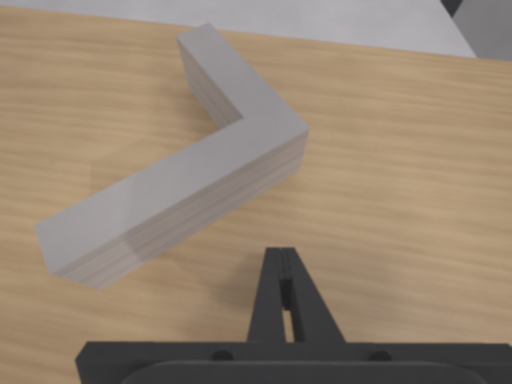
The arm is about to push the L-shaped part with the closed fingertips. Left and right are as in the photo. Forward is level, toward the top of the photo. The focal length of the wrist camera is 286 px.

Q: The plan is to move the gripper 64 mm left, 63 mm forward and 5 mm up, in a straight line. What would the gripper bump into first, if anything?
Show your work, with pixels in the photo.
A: Path of the gripper's tip: (279, 261) to (147, 133)
Height above the table: 8 mm to 13 mm
After 28 mm, a finger hits the L-shaped part at (219, 202).
Answer: The L-shaped part

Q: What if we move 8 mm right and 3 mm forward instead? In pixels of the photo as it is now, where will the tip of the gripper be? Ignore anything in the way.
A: (299, 253)

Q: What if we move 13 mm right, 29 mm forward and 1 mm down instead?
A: (304, 198)
